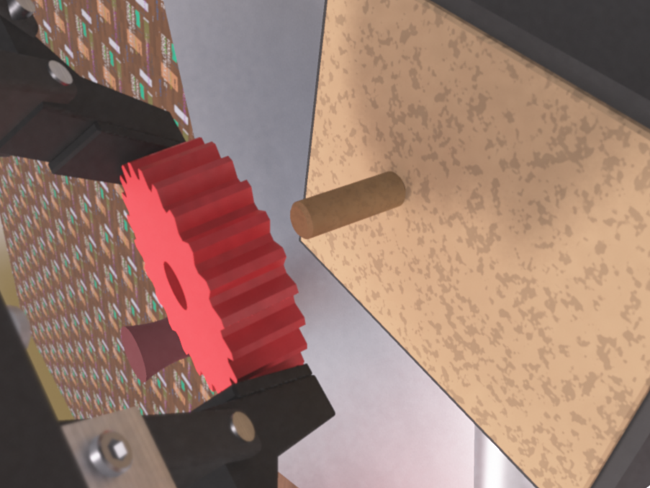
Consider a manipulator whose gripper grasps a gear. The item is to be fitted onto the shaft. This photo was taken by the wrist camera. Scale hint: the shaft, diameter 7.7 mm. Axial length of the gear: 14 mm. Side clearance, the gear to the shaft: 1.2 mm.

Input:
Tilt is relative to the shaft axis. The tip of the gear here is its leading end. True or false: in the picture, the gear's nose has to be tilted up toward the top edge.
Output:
False
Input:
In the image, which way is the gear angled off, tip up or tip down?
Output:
Tip up
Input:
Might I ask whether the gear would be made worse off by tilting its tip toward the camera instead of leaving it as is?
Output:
Yes
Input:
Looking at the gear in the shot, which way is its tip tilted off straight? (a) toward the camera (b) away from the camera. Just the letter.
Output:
a
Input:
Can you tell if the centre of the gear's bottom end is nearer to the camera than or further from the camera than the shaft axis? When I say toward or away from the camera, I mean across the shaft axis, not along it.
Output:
Further
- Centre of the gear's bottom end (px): (241, 256)
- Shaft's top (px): (298, 221)
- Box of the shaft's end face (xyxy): [289, 206, 307, 236]
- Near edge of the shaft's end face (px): (305, 218)
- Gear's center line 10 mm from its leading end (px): (194, 277)
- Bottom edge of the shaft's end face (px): (303, 236)
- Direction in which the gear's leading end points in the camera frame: [0.84, -0.38, 0.38]
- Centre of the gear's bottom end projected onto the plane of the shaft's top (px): (288, 240)
